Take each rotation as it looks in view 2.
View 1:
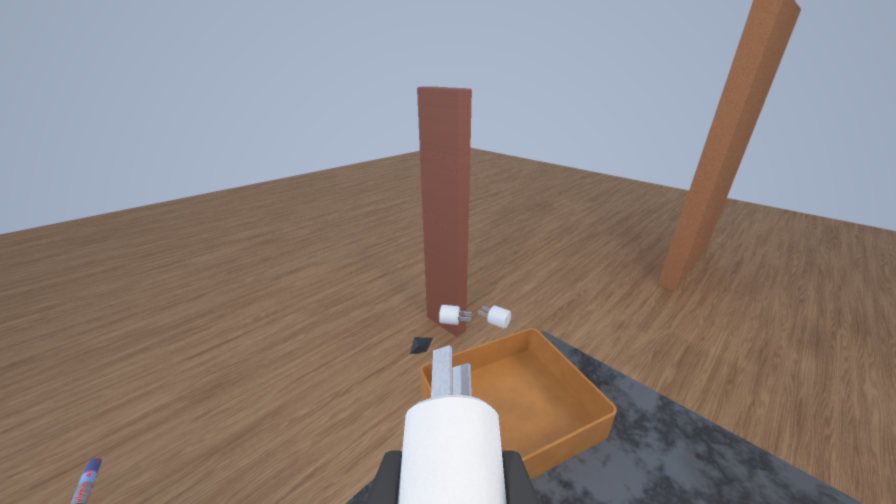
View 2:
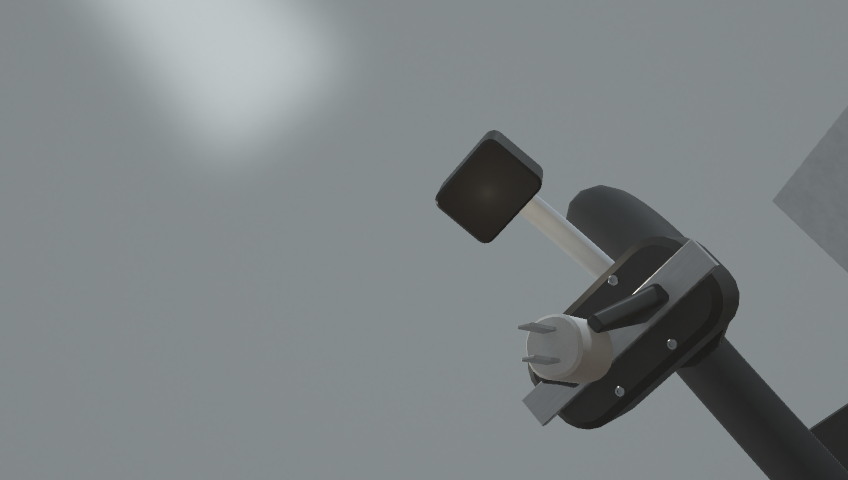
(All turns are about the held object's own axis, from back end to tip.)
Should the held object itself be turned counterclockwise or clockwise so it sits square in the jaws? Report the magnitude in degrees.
30° counterclockwise
